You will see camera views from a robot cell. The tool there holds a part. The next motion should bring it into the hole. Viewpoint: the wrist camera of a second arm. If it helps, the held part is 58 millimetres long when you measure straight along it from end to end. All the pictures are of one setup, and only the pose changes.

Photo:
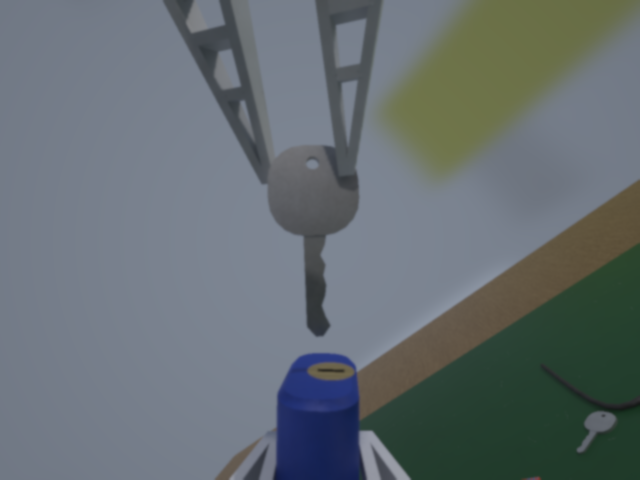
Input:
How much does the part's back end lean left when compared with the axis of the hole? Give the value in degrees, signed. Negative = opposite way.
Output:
3
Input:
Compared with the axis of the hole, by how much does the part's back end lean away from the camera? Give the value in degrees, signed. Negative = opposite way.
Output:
0
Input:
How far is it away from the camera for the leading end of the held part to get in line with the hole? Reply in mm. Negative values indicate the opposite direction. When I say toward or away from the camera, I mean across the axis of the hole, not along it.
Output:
-3.5
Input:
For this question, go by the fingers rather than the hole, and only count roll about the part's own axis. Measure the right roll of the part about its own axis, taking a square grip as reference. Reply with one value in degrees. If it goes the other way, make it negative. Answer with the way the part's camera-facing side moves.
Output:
18
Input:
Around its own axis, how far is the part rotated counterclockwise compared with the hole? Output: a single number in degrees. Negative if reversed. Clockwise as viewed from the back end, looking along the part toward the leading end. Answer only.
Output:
9
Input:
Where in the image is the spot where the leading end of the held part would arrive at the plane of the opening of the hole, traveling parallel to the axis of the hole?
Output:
(319, 366)
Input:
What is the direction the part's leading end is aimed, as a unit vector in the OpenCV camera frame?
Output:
[0.04, 1.00, -0.07]

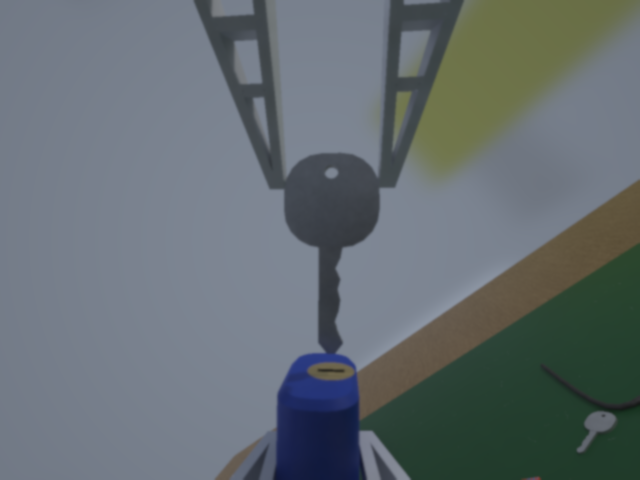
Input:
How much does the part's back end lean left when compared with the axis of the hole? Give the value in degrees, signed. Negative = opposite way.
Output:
0
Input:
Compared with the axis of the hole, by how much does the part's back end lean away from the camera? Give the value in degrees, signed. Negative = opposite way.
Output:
0
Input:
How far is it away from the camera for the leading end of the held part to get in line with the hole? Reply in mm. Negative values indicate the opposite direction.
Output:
0.0
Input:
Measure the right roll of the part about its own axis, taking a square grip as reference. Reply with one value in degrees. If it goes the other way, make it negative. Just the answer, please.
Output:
0
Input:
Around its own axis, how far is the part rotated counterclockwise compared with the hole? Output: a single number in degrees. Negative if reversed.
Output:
0
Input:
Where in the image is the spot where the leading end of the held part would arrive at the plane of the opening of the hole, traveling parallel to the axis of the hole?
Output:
(331, 370)
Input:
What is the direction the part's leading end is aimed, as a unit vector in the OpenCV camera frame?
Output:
[-0.01, 1.00, -0.06]

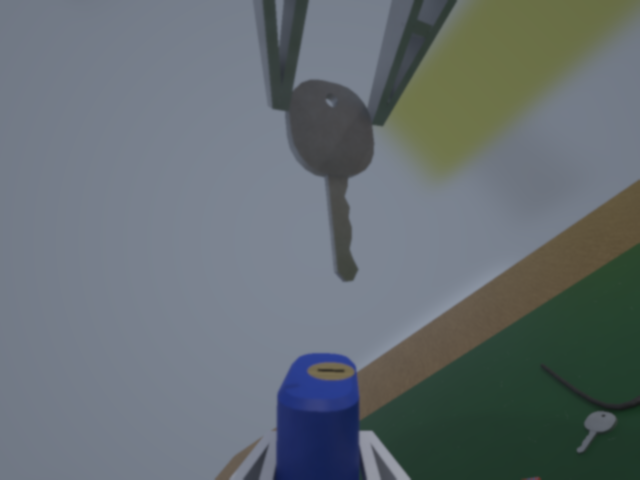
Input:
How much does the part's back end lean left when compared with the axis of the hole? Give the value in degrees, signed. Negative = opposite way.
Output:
6
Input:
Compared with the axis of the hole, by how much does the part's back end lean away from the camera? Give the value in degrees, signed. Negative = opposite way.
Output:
0
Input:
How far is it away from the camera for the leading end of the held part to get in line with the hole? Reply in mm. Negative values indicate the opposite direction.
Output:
2.4
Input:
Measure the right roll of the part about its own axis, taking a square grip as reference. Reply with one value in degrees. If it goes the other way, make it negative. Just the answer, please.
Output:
0
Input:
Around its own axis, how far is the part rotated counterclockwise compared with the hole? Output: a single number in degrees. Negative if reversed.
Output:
33
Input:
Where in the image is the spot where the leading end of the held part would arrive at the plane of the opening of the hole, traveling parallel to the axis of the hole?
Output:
(348, 374)
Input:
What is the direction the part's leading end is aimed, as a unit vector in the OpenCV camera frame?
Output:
[0.10, 0.99, -0.07]

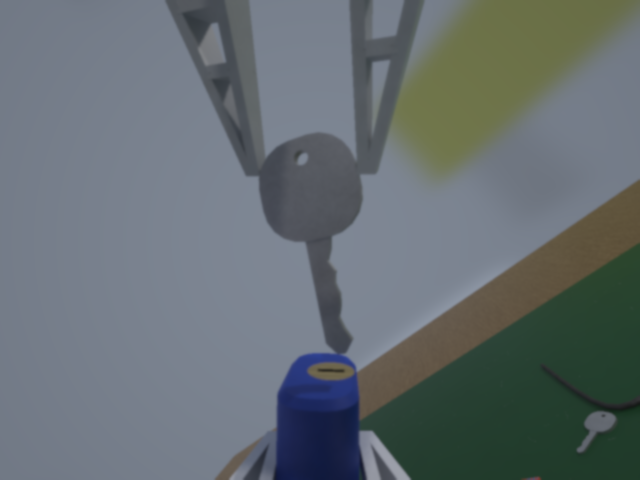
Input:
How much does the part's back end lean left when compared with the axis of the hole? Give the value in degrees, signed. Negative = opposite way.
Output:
12
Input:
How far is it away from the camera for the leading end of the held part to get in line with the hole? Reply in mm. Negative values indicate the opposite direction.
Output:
8.1
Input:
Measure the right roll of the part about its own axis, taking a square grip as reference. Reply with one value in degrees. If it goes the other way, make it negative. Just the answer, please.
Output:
1
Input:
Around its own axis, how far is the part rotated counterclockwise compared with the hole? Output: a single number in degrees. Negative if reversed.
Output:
-14
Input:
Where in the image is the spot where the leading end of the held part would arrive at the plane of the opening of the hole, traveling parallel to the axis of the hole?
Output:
(342, 382)
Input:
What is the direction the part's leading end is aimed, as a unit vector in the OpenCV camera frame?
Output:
[0.20, 0.98, -0.07]

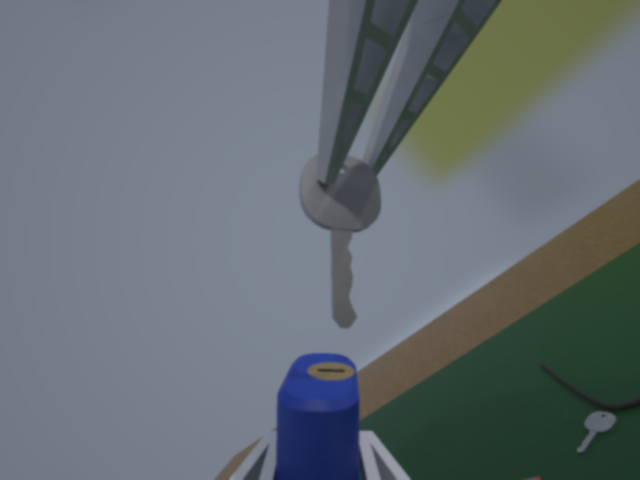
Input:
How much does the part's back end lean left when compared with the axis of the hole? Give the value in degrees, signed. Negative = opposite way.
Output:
1
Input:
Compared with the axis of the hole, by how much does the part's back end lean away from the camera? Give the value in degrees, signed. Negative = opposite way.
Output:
16
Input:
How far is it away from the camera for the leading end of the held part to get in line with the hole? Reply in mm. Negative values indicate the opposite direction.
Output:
0.2
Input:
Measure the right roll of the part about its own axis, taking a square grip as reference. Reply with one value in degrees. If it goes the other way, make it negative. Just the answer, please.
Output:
-26
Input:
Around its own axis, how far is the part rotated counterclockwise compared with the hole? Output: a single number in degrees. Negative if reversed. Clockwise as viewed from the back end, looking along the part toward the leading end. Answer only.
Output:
20
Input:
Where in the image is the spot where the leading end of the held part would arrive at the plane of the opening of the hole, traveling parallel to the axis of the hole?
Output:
(345, 371)
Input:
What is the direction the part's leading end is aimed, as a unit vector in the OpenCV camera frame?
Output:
[0.00, 0.94, -0.34]

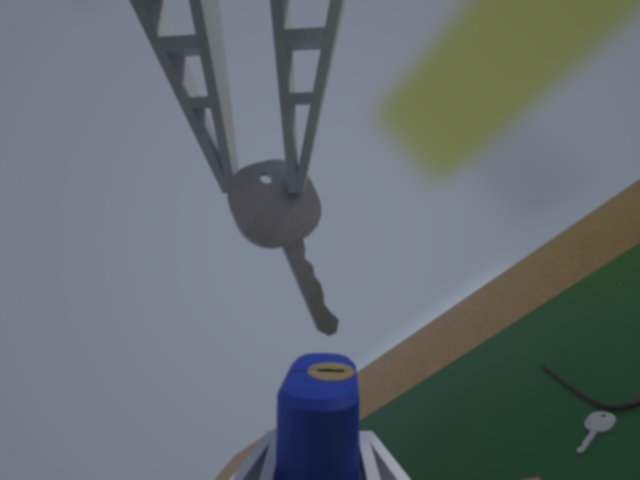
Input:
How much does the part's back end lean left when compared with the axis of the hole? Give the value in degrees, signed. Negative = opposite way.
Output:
24
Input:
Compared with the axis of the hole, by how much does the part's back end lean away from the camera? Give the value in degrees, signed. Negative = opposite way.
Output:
3
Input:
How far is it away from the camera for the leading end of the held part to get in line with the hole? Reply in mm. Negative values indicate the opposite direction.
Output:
-3.6
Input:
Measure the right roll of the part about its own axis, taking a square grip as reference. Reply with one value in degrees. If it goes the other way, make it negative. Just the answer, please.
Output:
25
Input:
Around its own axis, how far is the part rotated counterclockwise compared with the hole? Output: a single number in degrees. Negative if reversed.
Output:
25
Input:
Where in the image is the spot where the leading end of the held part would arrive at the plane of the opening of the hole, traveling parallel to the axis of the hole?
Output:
(332, 366)
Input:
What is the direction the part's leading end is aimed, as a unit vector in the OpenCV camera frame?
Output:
[0.40, 0.91, -0.12]

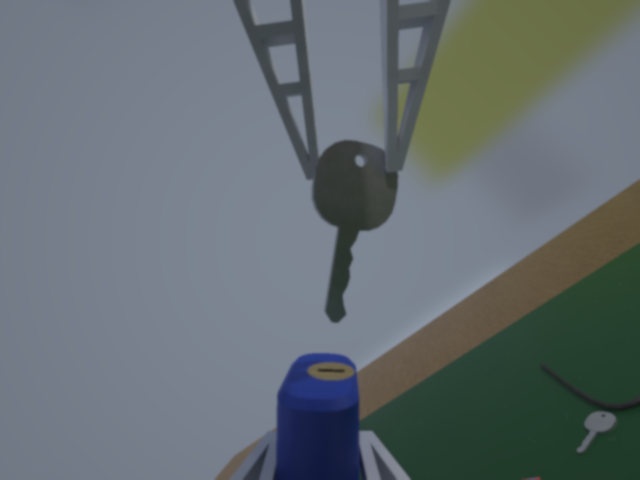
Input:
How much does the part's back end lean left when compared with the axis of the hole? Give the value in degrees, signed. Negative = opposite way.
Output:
-9
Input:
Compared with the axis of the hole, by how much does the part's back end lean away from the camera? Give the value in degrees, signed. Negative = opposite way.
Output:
-4
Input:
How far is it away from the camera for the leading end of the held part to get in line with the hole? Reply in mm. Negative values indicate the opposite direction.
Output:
-10.2
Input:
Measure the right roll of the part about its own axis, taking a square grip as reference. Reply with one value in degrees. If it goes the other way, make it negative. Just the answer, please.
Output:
18
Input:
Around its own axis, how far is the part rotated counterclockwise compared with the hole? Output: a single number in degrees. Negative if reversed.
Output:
19
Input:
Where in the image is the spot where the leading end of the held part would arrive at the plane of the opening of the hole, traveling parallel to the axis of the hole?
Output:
(334, 358)
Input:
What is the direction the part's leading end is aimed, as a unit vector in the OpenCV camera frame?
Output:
[-0.16, 0.99, 0.01]

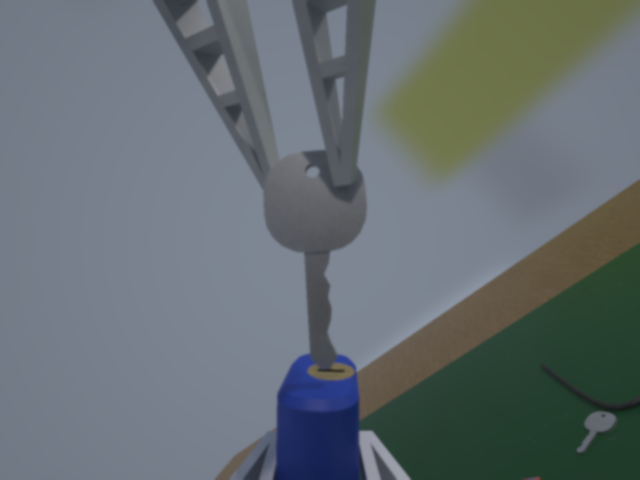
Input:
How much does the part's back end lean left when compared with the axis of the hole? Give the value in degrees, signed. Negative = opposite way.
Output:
4
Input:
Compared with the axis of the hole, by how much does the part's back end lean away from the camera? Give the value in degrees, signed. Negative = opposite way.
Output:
2
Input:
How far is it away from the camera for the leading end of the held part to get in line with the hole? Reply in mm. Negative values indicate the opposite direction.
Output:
8.1
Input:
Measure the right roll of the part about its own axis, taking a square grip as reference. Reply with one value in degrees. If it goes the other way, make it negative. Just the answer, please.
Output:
22
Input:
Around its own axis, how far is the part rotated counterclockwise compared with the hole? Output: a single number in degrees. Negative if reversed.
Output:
0
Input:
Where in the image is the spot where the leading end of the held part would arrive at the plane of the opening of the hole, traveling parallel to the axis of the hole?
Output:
(325, 382)
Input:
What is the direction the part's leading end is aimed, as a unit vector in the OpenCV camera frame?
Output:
[0.07, 0.99, -0.11]
